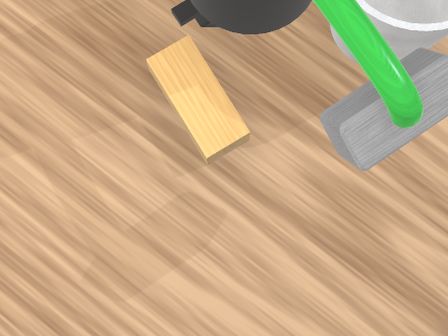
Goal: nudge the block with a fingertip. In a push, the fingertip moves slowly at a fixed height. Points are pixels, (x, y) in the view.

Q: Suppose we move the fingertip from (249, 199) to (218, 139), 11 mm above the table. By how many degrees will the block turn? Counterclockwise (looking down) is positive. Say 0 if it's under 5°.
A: 0
